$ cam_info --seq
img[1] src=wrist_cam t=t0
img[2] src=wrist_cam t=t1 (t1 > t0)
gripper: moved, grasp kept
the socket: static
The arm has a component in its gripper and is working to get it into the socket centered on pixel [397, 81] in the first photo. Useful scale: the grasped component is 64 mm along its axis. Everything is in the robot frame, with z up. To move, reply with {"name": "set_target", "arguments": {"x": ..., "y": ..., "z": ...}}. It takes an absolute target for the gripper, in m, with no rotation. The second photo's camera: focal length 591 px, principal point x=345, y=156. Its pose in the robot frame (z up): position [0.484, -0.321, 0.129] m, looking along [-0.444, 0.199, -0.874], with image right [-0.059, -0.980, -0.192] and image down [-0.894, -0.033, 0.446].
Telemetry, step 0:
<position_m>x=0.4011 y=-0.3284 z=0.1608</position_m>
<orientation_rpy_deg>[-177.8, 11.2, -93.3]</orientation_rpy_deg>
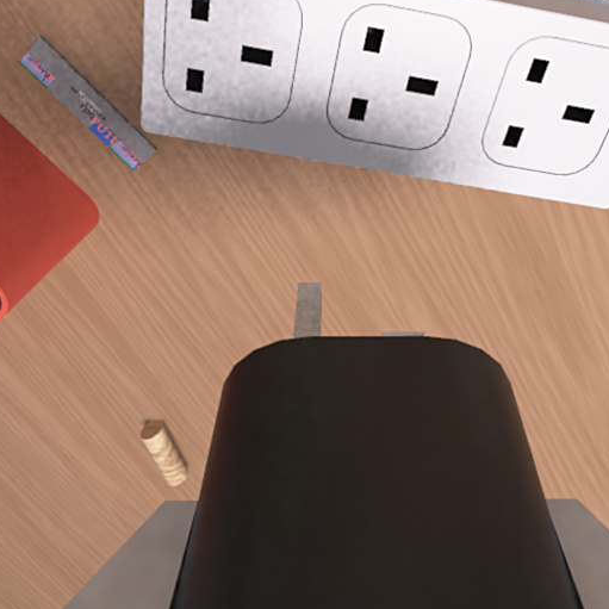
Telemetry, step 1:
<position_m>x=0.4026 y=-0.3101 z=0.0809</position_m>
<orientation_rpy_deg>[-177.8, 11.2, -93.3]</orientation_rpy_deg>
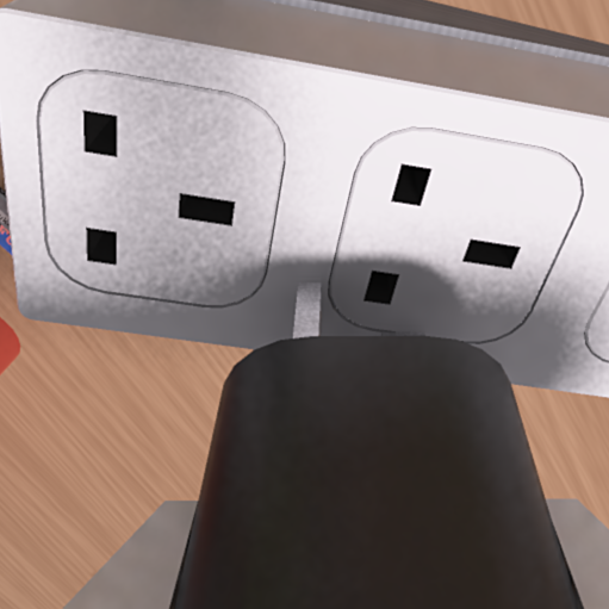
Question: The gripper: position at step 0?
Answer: x=0.4011 y=-0.3284 z=0.1608
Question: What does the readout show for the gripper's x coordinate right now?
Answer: 0.4026
